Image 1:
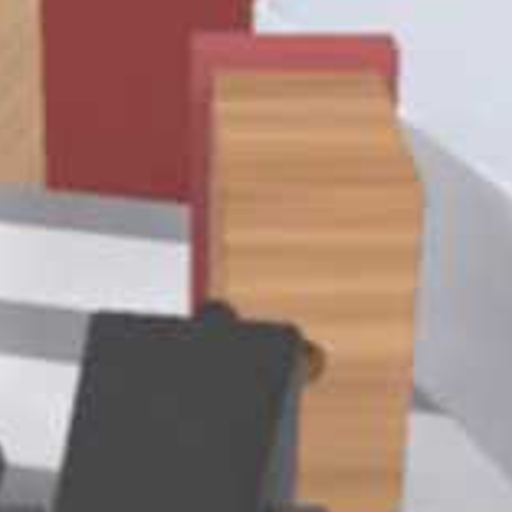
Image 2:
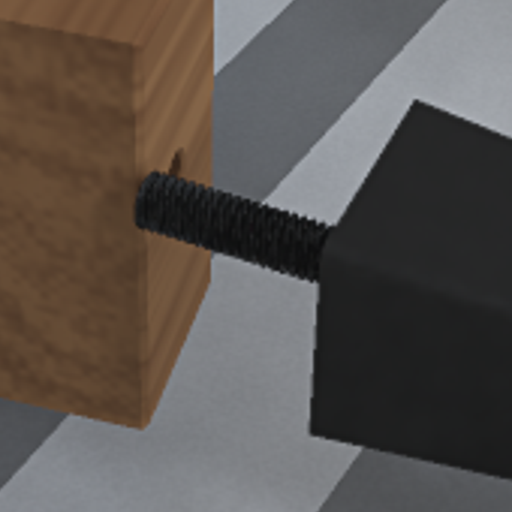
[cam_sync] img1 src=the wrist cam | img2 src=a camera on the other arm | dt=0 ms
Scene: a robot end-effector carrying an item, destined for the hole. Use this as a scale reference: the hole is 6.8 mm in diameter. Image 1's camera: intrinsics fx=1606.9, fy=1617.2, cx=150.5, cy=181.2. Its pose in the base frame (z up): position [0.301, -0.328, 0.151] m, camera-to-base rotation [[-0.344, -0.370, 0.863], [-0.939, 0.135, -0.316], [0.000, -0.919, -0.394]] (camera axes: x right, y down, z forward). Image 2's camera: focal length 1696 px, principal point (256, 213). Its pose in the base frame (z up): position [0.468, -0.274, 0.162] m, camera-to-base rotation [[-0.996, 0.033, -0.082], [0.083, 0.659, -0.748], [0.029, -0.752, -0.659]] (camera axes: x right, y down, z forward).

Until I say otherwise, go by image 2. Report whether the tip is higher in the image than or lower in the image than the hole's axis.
Lower
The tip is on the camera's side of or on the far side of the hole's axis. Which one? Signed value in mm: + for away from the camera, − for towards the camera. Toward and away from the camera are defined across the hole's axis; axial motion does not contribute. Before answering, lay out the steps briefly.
Image 2: tip at (146, 198), hole at (174, 183)
Image 1: tip at (216, 319), hole at (299, 365)
Let g be the gap along the axis, d the offset away from image 2's camera, and s the offset downward in image 2
s ≈ 2.0 mm
In image 2 it looks -2.3 mm out along the axis: 0.97 g + 0.23 d = -2.3
In image 1 it looks -9.2 mm across the axis (right is positive): 0.61 d - 0.79 s = -9.2
Solving: g = 0.6 mm, d = -12.5 mm
So: -12.5
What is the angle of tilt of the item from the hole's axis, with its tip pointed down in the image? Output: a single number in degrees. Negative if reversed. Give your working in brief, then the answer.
Tip at (146, 198)
30 mm back along its center line: (443, 291)
If it were straight, that would be at (456, 262)
The difference has a component of 31.3 px down in the image
At about 10.96 px/mm, that's 31.3 / 10.96 = 2.9 mm
Its back end leans asin(2.9 / 30) = 6° that way, so its tip points up in the image
So: -6
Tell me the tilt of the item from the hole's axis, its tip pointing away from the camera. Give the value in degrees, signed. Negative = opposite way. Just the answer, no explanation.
7
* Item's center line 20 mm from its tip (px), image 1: (196, 400)
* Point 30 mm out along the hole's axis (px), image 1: (322, 501)
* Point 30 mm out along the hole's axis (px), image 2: (462, 241)
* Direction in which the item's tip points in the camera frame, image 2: [-0.91, -0.28, 0.29]
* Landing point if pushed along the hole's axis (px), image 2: (140, 197)
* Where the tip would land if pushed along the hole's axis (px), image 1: (216, 317)
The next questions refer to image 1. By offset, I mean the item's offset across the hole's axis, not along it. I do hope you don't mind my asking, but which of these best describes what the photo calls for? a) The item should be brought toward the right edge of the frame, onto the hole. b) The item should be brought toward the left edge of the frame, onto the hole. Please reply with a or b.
a
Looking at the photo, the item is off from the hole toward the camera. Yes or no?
Yes
